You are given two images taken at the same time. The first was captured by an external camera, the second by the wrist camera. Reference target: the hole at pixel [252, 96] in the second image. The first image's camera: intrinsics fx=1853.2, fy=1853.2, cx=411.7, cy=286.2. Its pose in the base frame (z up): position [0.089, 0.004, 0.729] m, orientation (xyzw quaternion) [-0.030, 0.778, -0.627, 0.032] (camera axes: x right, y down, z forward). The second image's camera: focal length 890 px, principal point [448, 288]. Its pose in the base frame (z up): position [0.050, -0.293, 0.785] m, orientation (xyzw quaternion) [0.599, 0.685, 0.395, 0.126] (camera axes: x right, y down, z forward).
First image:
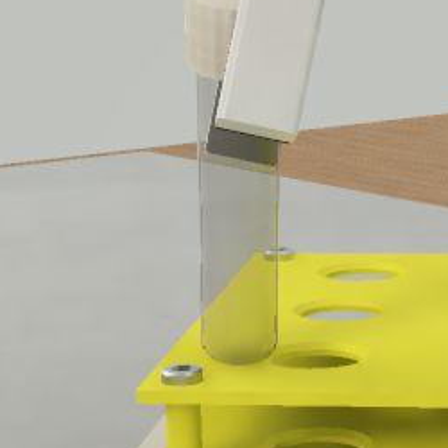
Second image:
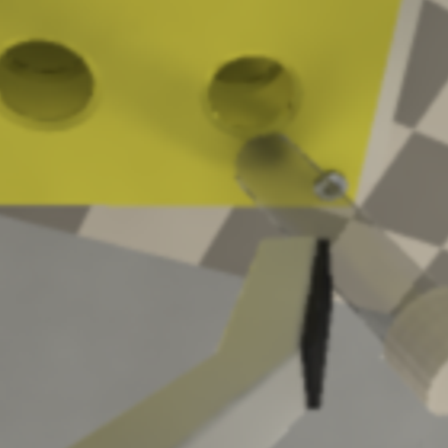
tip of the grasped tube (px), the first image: [239, 346]
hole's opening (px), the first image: [316, 354]
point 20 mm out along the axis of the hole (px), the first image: [313, 224]
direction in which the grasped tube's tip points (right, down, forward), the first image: [-0.05, 0.85, 0.52]
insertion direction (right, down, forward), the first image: [0.01, 0.98, 0.21]
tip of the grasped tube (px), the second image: [262, 160]
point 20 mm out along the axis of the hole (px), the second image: [274, 171]
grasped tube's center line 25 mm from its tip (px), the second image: [341, 242]
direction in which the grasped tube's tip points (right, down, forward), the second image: [-0.60, -0.58, 0.55]
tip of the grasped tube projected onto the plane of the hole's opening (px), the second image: [261, 153]
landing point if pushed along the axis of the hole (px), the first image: [239, 358]
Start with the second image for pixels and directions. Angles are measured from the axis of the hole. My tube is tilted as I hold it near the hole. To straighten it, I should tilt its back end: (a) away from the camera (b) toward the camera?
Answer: b
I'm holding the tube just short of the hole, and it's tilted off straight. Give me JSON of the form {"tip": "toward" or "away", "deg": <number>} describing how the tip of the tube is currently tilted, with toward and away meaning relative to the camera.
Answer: {"tip": "toward", "deg": 2}
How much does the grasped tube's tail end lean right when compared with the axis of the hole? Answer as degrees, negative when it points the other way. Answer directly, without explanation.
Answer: 19
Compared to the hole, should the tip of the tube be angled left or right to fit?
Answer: Right.
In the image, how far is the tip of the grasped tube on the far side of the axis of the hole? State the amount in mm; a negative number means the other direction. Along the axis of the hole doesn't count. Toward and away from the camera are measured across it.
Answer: 11
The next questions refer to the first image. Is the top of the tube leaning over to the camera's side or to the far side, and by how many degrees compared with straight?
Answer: To the camera's side, 19 degrees.
